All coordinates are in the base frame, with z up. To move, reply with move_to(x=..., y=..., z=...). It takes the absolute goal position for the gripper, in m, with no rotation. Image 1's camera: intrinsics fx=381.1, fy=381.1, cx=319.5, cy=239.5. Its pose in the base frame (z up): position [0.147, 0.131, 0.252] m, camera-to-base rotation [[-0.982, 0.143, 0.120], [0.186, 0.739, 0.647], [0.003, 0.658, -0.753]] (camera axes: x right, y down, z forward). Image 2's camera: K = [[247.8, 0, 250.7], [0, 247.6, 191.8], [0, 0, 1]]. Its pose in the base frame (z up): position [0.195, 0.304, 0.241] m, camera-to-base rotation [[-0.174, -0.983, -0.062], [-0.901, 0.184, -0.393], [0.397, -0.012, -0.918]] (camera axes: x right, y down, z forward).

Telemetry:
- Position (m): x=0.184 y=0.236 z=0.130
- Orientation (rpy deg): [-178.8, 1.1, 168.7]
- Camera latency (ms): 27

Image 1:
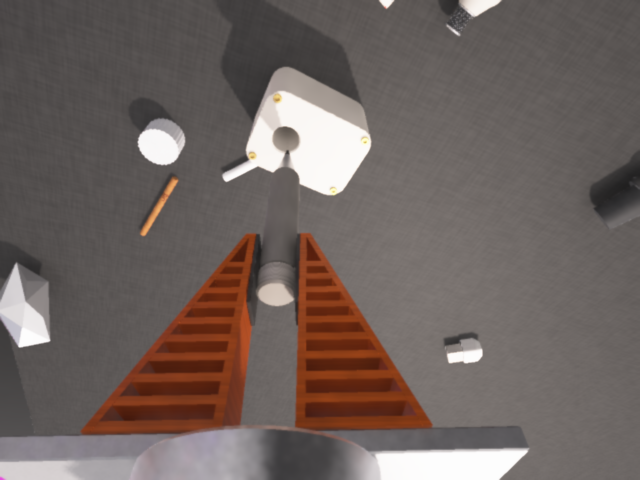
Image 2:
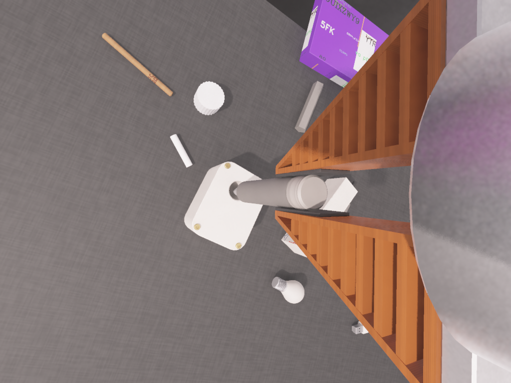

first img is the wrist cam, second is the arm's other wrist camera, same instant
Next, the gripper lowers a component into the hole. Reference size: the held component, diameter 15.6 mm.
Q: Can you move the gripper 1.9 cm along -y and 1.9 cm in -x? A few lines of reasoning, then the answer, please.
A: Now at x=0.184 y=0.236 z=0.130
Move by x=-0.019 y=-0.019 z=0.000
x: 0.184 - 0.019 = 0.165
y: 0.236 - 0.019 = 0.217
z: 0.130 + 0.000 = 0.130
=> move_to(x=0.165, y=0.217, z=0.130)
